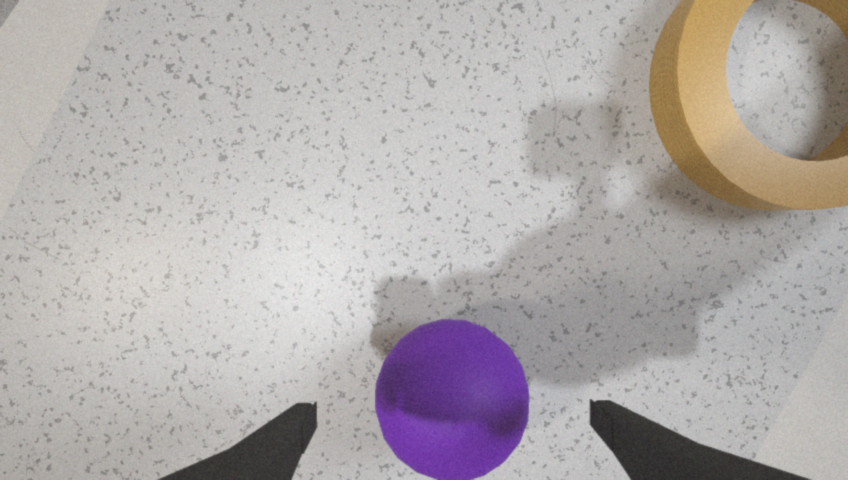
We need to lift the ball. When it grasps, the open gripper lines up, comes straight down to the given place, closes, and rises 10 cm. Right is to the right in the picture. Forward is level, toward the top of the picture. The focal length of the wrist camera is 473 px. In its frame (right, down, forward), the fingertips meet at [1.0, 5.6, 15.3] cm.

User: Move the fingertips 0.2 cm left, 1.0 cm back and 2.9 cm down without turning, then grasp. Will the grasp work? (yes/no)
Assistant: yes

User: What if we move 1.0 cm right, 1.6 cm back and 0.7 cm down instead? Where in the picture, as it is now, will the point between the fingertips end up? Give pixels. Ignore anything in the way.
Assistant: [481, 450]

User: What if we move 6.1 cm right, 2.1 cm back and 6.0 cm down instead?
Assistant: [578, 403]
